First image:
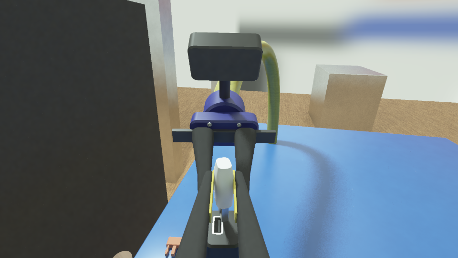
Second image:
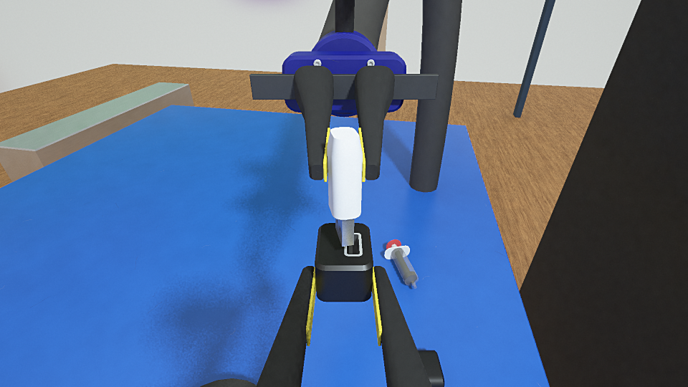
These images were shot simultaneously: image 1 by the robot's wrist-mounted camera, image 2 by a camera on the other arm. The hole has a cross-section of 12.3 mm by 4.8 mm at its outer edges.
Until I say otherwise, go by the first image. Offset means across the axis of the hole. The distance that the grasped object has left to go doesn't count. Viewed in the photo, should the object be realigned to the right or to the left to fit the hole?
Left
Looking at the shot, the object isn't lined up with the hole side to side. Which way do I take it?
Left
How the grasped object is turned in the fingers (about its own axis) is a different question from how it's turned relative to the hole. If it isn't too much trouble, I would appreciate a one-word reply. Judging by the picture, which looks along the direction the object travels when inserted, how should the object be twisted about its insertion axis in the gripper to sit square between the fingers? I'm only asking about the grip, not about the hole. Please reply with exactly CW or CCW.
CW
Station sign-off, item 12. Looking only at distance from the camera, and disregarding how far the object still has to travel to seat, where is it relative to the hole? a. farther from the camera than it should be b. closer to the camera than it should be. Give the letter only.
a
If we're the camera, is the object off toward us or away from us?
away from us
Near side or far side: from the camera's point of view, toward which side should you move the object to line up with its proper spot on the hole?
Near side
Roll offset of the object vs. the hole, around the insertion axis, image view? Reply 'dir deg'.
ccw 12
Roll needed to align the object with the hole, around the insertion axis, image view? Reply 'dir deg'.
cw 12
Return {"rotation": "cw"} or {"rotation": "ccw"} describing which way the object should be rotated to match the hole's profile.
{"rotation": "cw"}
